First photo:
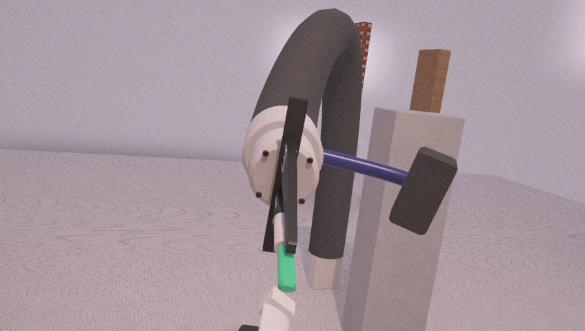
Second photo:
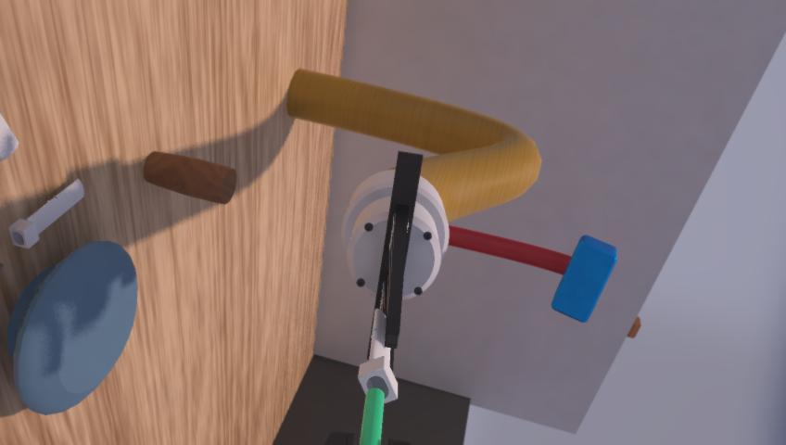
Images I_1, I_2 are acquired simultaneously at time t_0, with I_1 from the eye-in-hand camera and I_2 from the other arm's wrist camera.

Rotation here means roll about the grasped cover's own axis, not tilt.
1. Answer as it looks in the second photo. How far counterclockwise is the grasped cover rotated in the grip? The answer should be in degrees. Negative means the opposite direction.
31.1

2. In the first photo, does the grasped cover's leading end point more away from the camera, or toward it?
away
